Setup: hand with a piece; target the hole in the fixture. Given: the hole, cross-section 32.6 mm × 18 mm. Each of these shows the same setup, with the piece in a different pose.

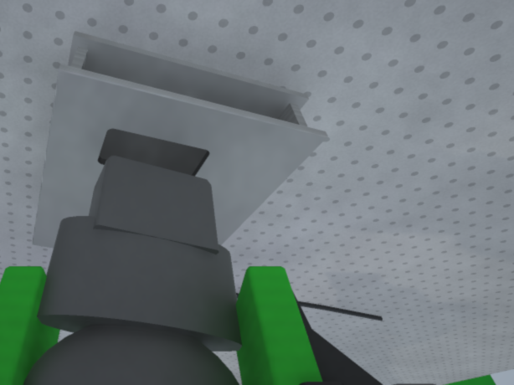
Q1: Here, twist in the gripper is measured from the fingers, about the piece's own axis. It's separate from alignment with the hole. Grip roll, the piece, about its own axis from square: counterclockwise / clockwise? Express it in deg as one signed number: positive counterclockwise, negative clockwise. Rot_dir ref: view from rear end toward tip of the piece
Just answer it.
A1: -20
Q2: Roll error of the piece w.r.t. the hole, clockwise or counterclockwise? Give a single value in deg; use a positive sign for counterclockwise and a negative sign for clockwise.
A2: -3
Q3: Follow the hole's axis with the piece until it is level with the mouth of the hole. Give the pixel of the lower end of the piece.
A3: (153, 156)

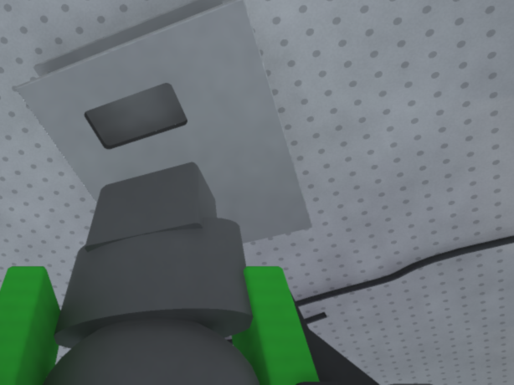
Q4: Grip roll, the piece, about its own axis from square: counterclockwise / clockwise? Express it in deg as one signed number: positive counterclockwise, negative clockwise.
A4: +25
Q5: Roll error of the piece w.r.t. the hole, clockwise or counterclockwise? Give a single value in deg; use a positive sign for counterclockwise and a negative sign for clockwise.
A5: +1
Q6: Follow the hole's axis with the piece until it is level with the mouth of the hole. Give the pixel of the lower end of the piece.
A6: (159, 144)

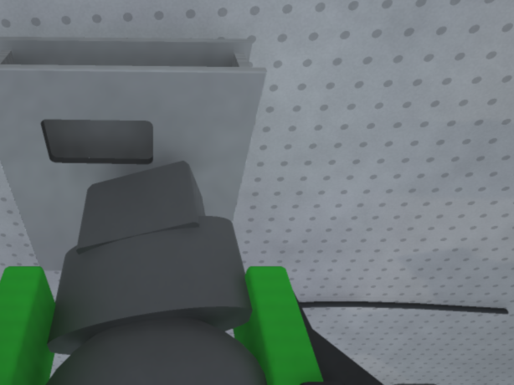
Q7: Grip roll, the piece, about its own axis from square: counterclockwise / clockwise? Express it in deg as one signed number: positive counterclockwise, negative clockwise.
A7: +19
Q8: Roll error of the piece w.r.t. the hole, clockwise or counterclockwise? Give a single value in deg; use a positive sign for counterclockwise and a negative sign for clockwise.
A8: +19
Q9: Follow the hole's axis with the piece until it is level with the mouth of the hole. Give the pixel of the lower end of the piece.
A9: (146, 168)

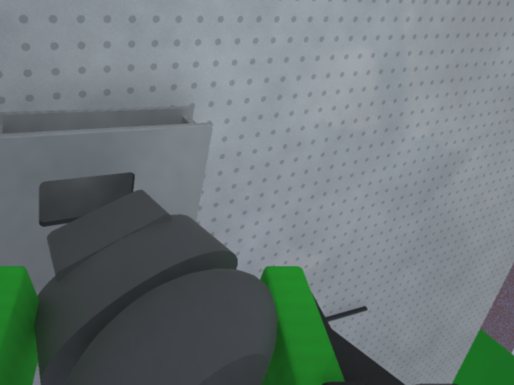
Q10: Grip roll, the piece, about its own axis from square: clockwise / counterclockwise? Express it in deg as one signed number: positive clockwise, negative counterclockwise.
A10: -16
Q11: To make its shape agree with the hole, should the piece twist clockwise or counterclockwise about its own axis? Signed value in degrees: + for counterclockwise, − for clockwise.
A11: -17
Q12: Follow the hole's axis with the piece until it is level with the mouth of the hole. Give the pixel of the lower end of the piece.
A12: (94, 197)

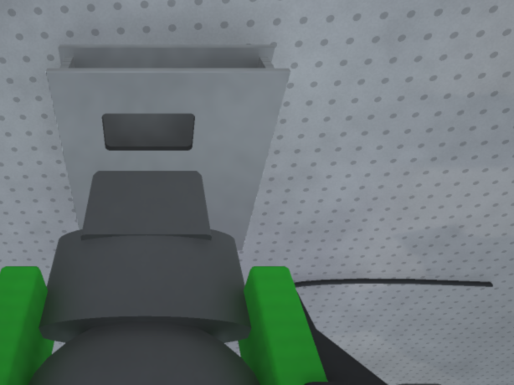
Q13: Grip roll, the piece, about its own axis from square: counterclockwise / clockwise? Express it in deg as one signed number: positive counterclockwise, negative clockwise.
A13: 0
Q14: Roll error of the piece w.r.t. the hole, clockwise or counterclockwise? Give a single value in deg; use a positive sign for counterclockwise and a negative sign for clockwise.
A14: 0
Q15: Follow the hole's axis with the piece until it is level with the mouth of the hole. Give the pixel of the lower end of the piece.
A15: (148, 132)

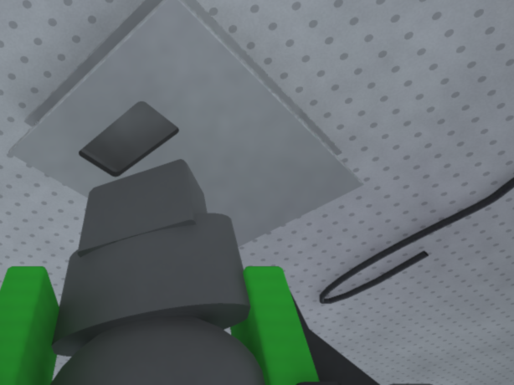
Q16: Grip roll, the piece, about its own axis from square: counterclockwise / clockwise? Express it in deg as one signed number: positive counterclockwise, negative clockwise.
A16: +24
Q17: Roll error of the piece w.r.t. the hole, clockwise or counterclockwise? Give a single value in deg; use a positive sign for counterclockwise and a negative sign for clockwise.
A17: -21
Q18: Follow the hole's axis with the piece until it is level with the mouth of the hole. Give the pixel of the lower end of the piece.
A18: (147, 151)

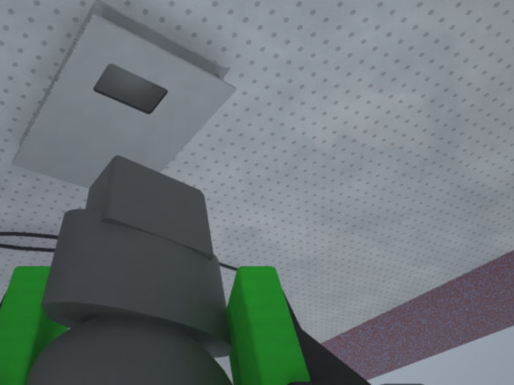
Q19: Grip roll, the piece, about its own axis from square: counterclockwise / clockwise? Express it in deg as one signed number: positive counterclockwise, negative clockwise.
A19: -32
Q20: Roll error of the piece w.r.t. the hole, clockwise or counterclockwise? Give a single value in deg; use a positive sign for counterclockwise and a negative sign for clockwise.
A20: 0
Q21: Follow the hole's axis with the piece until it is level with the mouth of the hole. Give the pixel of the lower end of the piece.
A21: (140, 70)

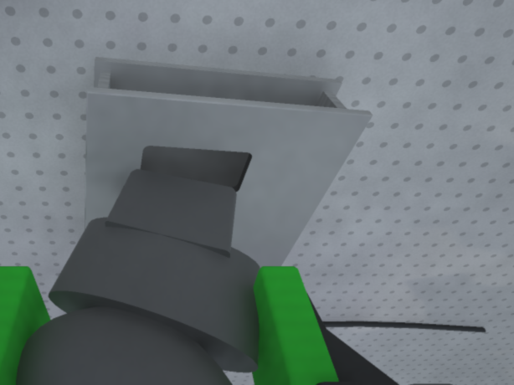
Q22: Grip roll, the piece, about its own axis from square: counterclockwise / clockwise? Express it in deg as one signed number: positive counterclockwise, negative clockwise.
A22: +2
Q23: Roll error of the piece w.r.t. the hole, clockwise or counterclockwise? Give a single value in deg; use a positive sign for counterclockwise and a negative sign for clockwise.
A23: +10
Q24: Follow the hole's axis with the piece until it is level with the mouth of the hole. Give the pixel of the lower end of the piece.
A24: (180, 182)
